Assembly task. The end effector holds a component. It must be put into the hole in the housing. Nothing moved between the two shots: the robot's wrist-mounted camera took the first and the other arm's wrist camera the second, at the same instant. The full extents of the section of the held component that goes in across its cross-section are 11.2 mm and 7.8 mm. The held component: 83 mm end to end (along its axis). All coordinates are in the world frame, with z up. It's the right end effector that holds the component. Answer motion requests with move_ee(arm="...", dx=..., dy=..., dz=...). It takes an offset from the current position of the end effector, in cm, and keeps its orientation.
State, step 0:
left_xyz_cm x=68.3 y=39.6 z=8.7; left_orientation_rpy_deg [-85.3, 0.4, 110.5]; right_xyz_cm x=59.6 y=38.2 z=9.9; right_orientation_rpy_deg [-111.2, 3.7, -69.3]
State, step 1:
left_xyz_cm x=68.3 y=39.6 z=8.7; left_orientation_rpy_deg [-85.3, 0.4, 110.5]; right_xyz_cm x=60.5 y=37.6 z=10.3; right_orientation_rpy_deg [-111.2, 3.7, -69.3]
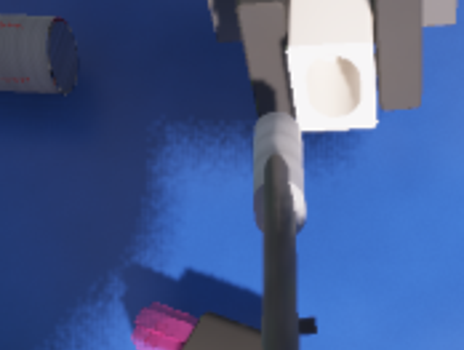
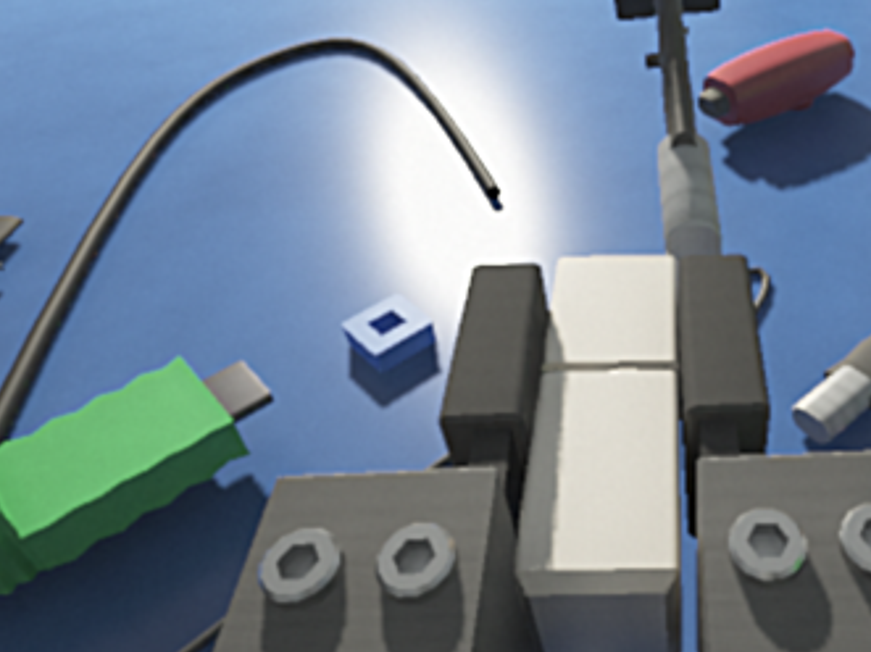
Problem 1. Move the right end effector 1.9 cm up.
move_ee(arm="right", dx=0.0, dy=0.0, dz=1.9)
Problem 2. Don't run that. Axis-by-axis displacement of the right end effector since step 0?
x=0.9 y=-0.6 z=0.4
